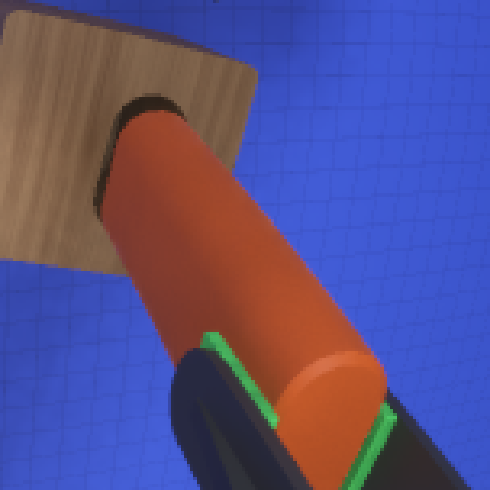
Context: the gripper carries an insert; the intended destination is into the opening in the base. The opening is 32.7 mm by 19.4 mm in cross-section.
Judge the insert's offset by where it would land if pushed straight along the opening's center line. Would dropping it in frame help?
Yes
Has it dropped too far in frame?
No
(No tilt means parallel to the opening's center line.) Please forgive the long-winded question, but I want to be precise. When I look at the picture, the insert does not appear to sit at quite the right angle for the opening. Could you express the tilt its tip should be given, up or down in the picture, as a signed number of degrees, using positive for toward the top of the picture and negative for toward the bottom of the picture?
-7°
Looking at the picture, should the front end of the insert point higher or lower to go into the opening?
lower
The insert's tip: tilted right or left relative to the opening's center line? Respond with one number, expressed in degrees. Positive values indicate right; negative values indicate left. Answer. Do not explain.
+6
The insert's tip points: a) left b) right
b
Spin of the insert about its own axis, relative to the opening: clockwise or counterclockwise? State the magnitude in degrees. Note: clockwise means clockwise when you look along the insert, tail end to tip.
Counterclockwise, 5°
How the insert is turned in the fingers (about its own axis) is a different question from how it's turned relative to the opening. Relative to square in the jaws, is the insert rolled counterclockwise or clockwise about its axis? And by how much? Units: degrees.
0°
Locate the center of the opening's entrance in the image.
[141, 167]
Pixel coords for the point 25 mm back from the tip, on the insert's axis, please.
[185, 236]
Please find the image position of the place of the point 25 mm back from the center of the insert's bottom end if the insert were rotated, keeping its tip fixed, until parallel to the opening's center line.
[201, 220]
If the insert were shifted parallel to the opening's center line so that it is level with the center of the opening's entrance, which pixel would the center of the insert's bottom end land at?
[121, 158]
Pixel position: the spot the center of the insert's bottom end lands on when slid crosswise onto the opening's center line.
[167, 186]
